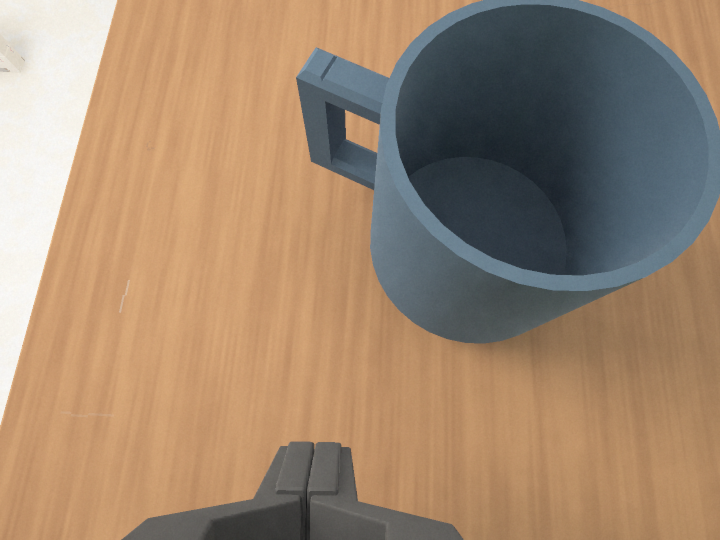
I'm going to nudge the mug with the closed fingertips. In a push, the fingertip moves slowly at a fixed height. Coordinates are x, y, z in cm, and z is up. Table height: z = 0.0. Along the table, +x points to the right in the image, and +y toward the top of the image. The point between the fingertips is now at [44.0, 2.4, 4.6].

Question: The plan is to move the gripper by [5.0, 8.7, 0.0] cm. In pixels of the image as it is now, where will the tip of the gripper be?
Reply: [483, 178]

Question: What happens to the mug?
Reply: It slides along with almost no turn.

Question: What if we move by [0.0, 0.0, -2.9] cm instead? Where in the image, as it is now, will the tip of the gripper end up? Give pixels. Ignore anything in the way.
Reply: [322, 468]

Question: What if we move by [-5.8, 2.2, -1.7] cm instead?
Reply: [131, 394]
